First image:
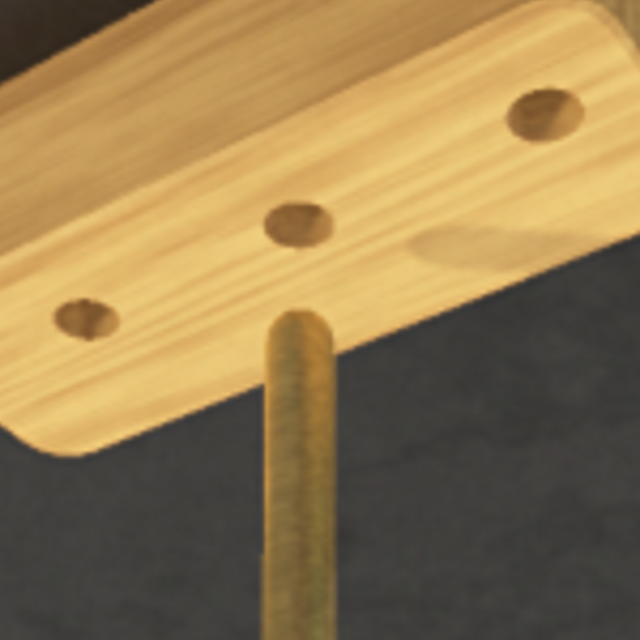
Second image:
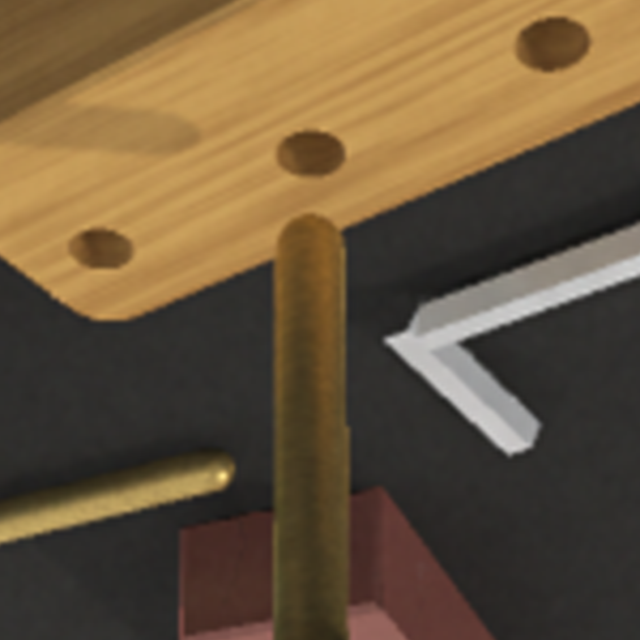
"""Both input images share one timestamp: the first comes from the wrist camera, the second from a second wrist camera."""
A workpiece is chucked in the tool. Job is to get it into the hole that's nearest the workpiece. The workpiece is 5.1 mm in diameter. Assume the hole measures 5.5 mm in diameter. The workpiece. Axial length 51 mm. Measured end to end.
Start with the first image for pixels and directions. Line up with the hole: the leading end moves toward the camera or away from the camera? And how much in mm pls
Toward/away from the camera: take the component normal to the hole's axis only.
toward, 1.2 mm

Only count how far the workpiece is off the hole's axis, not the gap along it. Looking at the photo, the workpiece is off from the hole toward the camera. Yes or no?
No

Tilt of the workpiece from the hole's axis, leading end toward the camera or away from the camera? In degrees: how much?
toward, 1 degree

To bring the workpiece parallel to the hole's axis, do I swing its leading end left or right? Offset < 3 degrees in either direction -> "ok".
ok
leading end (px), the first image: [299, 315]
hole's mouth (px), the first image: [299, 225]
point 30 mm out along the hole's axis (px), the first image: [298, 578]
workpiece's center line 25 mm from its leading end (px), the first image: [299, 616]
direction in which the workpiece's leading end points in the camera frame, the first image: [0.00, -0.94, 0.35]
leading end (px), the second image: [310, 221]
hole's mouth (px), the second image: [310, 154]
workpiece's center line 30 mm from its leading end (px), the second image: [311, 577]
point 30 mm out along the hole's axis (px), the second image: [311, 497]
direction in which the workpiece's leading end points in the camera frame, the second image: [0.00, -0.92, 0.39]
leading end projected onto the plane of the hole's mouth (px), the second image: [310, 143]
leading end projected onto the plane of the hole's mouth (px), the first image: [300, 236]
